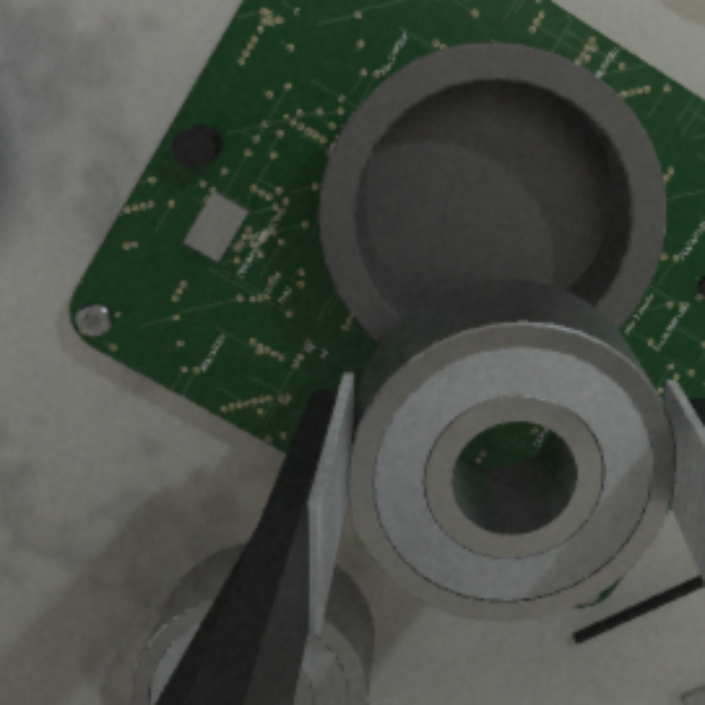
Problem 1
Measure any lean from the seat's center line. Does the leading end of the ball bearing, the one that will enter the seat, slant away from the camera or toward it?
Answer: toward
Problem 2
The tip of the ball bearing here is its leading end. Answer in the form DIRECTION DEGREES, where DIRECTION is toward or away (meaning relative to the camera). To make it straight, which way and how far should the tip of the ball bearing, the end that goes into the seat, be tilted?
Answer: away 3
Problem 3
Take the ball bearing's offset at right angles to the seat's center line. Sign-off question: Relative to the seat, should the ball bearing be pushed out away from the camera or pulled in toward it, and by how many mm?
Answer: In toward the camera, 25.1 mm
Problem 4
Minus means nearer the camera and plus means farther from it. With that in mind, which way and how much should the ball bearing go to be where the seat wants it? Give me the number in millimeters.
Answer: -25.1 mm
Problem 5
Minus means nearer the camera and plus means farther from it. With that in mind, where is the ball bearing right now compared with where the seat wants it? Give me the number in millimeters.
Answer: +25.1 mm
